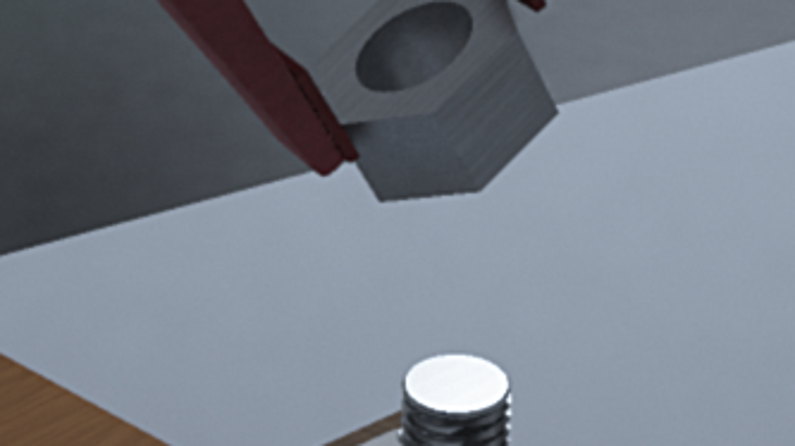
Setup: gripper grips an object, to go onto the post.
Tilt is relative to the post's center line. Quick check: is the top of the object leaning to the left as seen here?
Yes.
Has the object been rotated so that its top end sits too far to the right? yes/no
no
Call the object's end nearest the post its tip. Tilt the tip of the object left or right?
Left
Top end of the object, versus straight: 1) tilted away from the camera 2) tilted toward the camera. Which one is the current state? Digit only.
2
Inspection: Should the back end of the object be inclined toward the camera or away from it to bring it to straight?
The back end should be inclined 12.8° away from the camera.
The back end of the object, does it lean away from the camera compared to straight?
No
